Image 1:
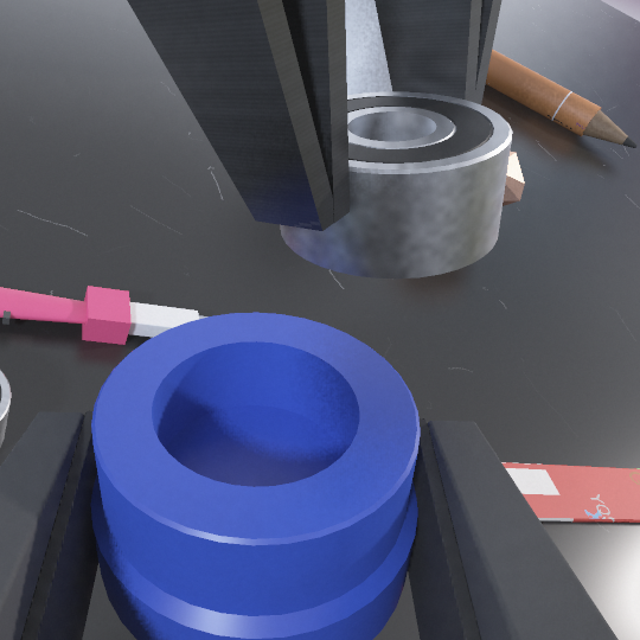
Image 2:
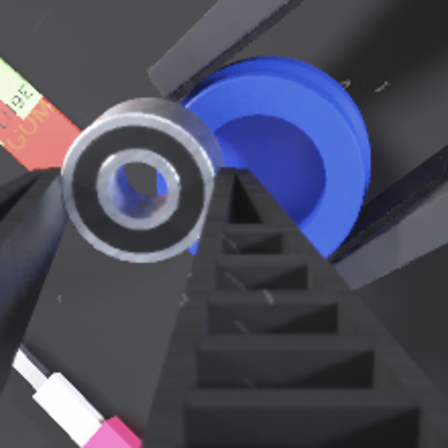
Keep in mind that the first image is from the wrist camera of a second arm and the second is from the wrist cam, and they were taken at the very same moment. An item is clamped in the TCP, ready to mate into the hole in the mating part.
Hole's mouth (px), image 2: (259, 180)
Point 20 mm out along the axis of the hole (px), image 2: (248, 208)
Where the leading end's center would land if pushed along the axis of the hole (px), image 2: (173, 147)

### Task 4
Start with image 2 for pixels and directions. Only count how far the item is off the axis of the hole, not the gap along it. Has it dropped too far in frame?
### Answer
No

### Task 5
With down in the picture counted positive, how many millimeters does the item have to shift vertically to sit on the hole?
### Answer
5.6 mm

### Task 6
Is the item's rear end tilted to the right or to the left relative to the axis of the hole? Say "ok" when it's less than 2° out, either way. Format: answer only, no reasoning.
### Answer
ok
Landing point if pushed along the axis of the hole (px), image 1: (368, 360)
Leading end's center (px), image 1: (386, 224)

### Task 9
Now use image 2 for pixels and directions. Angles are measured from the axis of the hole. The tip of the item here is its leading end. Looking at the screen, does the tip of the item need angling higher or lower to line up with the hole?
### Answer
Lower
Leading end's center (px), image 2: (152, 169)
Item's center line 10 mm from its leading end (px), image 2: (139, 189)
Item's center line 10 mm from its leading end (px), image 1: (391, 133)
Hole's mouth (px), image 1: (255, 405)

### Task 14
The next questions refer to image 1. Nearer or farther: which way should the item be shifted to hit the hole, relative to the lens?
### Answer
Nearer

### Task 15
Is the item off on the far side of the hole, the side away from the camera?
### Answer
Yes

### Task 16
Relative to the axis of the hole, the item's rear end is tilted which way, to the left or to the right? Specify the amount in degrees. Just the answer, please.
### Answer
Left, 4°

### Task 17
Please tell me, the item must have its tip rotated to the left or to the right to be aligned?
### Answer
To the left.
